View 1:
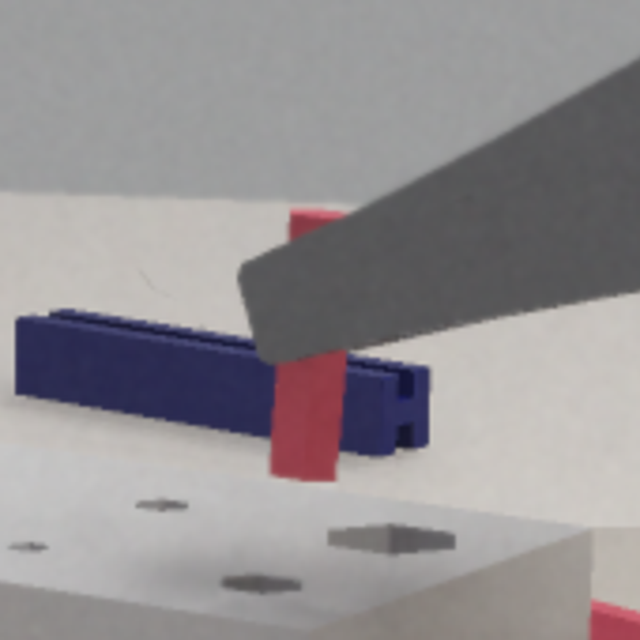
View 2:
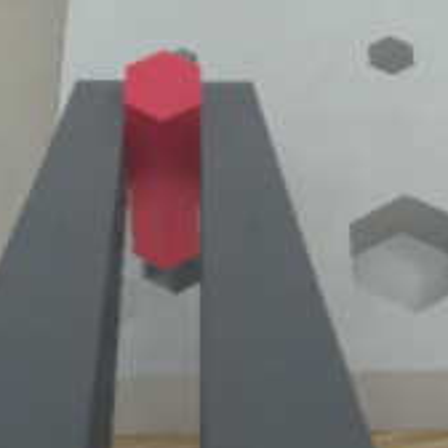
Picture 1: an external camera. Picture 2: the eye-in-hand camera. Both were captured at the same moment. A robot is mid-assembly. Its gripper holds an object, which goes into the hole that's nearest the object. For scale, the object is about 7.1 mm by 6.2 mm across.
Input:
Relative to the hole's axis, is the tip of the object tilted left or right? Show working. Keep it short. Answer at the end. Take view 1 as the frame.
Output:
Tip at [302, 475]
20 mm back along its center line: [320, 259]
If it were straight, that would be at [308, 260]
The difference has a component of 11.8 px right
At about 11.05 px/mm, that's 11.8 / 11.05 = 1.1 mm
Its upper end leans asin(1.1 / 20) = 3° that way, so its tip points left
So: left
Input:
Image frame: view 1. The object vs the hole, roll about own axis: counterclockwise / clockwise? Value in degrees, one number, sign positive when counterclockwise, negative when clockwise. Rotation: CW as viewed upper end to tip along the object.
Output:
0
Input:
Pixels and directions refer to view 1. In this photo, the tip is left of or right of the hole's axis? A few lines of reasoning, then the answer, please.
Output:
Tip at [302, 475], hole at [262, 583]
Gap along the axis ≈ 10.8 mm
Pushed straight in, it lands at [299, 590]
Its miss has a component of 37.2 px right
Scale that way ≈ 10.88 px/mm
Offset = 37.2 / 10.88 = 3.4 mm
So: right
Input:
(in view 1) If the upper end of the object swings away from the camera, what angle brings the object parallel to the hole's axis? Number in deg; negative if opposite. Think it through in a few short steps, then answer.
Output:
Tip at [302, 475]
20 mm back along its center line: [320, 259]
If it were straight, that would be at [308, 260]
The difference has a component of 1.9 px farther from the camera
At about 1.82 px/mm, that's 1.9 / 1.82 = 1.0 mm
Its upper end leans asin(1.0 / 20) = 3° that way, so its tip points closer to the camera
So: -3
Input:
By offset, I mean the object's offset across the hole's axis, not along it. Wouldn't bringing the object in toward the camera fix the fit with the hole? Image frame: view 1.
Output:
No
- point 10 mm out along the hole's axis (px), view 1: [264, 477]
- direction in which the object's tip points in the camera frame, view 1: [-0.06, 0.98, 0.19]
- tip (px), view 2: [165, 236]
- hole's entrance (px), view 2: [177, 257]
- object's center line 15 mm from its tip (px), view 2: [164, 148]
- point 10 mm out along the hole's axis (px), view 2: [169, 204]
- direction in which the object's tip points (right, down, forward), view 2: [-0.01, 0.59, 0.80]
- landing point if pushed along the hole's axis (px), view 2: [174, 292]
